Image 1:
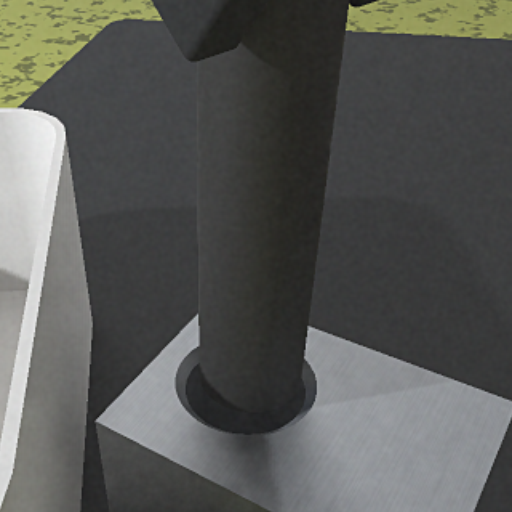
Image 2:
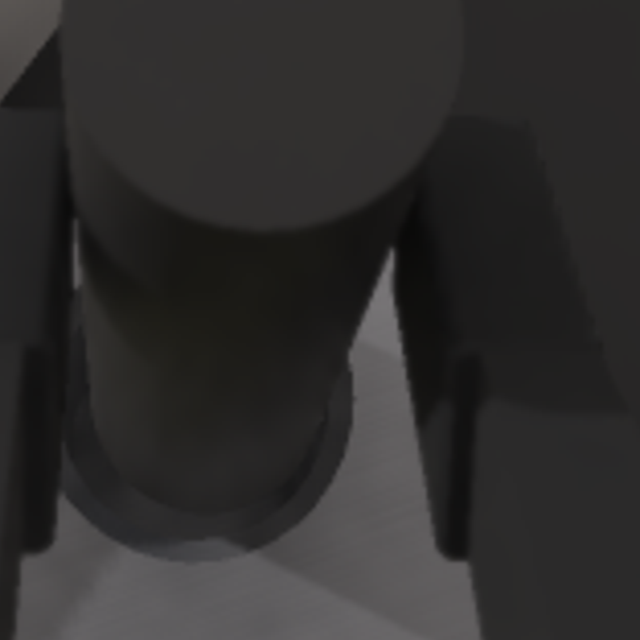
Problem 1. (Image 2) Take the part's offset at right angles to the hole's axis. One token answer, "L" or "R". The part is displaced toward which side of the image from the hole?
R
